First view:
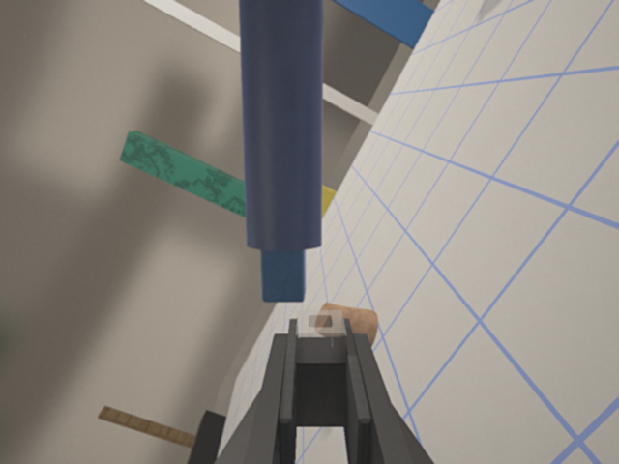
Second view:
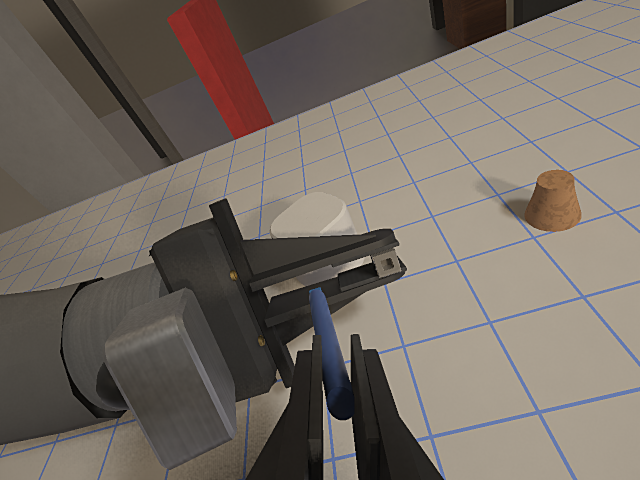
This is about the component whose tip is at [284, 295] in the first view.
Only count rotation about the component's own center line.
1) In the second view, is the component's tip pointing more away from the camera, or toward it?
away
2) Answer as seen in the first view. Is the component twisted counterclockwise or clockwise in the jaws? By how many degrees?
counterclockwise, 16 degrees
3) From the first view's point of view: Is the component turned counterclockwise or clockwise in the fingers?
counterclockwise
